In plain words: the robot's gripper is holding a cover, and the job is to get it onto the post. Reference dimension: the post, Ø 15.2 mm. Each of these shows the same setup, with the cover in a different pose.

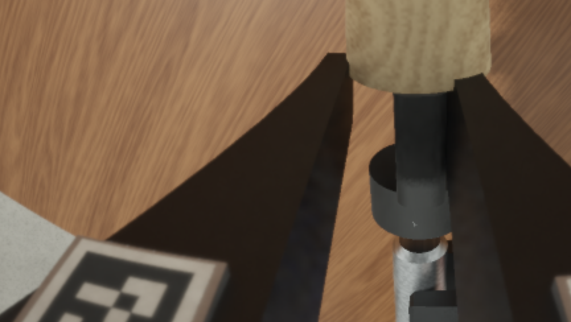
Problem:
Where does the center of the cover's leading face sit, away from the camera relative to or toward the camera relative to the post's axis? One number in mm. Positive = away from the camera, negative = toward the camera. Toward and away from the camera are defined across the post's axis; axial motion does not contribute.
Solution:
0

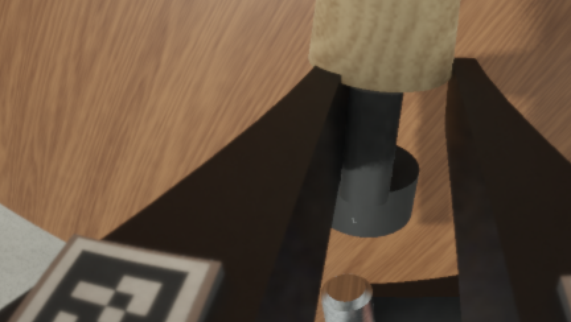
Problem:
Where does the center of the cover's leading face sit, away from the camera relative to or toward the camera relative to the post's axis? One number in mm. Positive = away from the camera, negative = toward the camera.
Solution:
2
